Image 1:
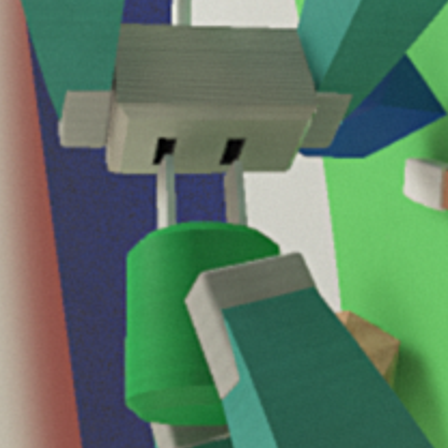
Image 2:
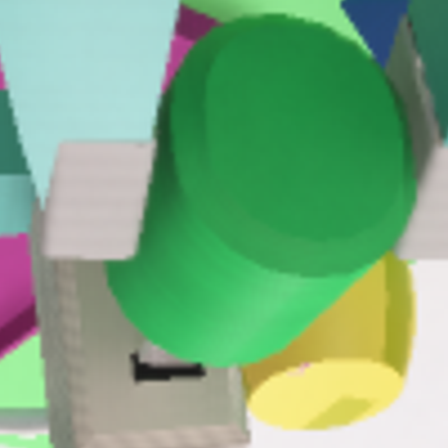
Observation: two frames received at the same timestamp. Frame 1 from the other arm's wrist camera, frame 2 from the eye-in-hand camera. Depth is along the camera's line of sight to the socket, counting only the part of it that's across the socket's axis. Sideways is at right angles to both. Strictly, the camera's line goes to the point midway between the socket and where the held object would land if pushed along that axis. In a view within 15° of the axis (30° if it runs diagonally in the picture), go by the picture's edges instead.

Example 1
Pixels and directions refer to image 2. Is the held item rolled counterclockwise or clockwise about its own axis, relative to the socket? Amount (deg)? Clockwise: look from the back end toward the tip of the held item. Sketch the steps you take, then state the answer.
Across its tip, its midline runs from (136, 304) to (189, 307)
Matched to the socket, that would run from (136, 306) to (189, 304)
So it's rolled about 5° clockwise
Final answer: clockwise, 5 degrees
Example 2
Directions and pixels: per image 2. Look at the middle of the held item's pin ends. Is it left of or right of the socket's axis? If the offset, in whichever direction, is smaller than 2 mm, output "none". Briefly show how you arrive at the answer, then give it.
Tip at (163, 305), socket at (160, 312)
Gap along the axis ≈ 3.2 mm
Pushed straight in, it lands at (158, 316)
Its miss has a component of 0.8 px left
Scale that way ≈ 8.75 px/mm
Offset = 0.8 / 8.75 = 0.1 mm
Final answer: none
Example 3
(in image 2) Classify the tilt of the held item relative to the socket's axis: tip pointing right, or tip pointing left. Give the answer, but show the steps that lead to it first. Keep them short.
Tip at (163, 305)
30 mm back along its center line: (250, 198)
If it were straight, that would be at (215, 186)
The difference has a component of 37.5 px right
At about 10.43 px/mm, that's 37.5 / 10.43 = 3.6 mm
Its back end leans asin(3.6 / 30) = 7° that way, so its tip points left
Final answer: left
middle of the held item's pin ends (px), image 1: (199, 164)
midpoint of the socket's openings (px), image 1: (198, 151)
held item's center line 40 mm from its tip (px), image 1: (208, 385)
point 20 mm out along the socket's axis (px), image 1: (212, 247)
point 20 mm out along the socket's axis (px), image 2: (192, 240)
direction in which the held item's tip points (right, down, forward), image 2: [-0.14, 0.44, 0.89]
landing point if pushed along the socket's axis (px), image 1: (197, 150)
